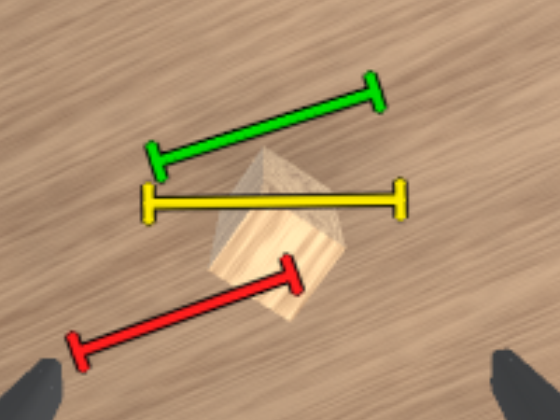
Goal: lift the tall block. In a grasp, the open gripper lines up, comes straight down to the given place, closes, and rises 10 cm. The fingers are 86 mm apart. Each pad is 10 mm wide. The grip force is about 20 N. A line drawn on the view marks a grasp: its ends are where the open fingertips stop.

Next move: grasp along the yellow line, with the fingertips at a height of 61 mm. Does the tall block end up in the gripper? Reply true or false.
false
